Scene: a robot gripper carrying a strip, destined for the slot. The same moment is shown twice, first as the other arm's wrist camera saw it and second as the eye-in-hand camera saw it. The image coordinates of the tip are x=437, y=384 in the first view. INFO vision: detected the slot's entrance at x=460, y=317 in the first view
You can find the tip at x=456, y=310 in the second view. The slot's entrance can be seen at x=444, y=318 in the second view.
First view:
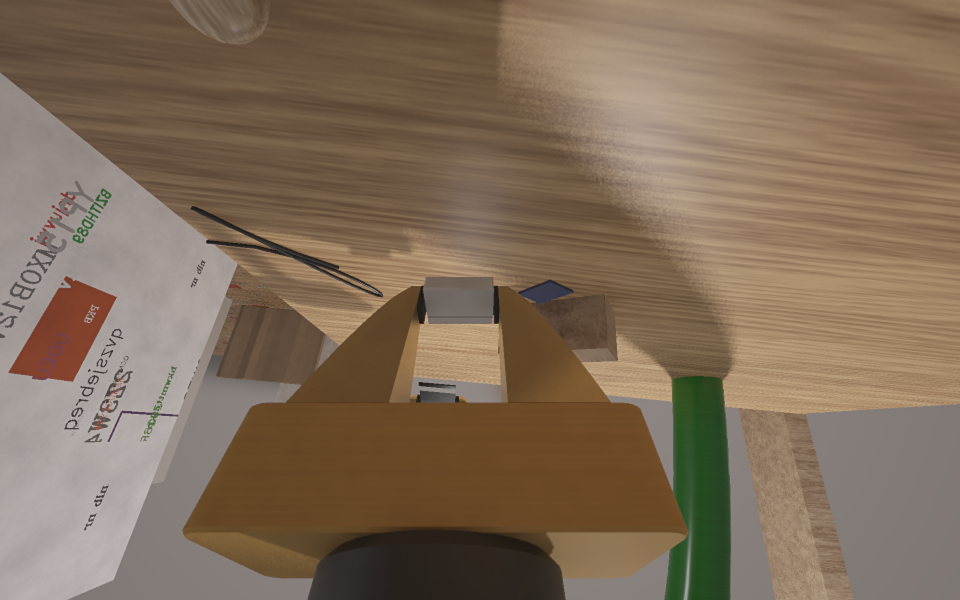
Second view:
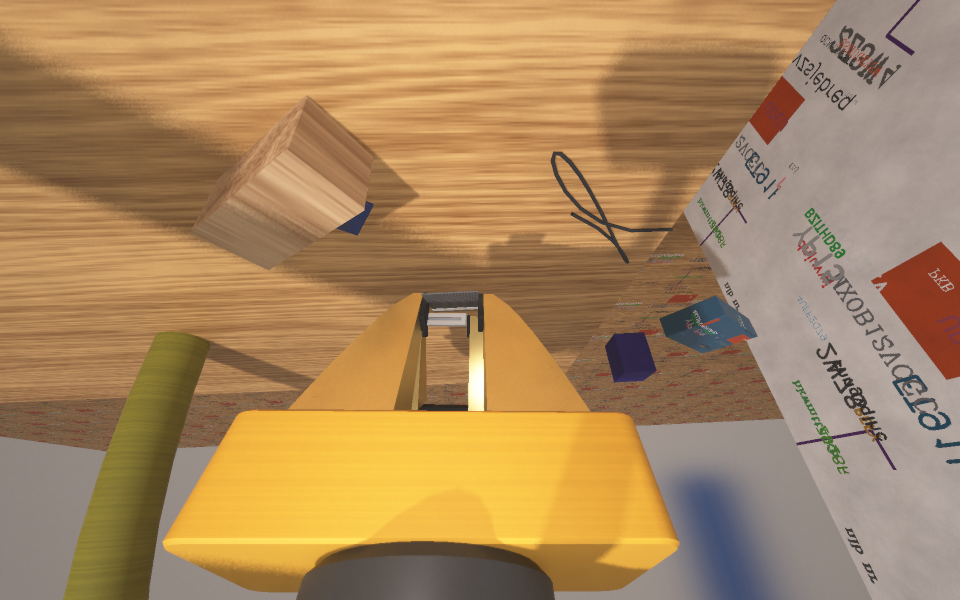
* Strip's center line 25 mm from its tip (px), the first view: x=437, y=401
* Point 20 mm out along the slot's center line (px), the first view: x=462, y=342
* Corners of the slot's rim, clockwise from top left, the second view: x=427, y=317, x=460, y=317, x=460, y=320, x=427, y=320
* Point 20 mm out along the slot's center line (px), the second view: x=439, y=316
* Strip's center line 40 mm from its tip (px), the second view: x=450, y=295
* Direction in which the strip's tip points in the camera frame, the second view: [-0.01, 0.20, 0.98]
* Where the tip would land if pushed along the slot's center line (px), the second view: x=468, y=318
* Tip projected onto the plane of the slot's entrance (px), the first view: x=426, y=317

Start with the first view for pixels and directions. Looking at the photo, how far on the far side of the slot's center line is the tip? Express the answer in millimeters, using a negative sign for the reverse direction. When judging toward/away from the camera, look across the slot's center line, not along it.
3.2

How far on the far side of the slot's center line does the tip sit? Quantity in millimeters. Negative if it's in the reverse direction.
3.2

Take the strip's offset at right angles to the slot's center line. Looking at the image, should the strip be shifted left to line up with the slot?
No

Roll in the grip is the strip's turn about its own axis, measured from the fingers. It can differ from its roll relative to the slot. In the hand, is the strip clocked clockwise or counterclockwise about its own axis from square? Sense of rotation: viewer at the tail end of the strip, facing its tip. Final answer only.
Counterclockwise

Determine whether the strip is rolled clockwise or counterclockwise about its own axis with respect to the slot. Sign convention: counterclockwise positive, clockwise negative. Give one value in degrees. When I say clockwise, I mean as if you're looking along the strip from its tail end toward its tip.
3

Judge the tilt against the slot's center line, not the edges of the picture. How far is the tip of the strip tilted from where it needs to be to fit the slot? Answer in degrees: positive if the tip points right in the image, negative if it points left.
+3°

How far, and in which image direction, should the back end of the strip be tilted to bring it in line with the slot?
3° to the right

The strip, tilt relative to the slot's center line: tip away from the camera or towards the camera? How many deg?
Towards, 5°

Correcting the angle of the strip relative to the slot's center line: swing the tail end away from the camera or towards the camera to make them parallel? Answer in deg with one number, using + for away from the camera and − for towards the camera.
-5
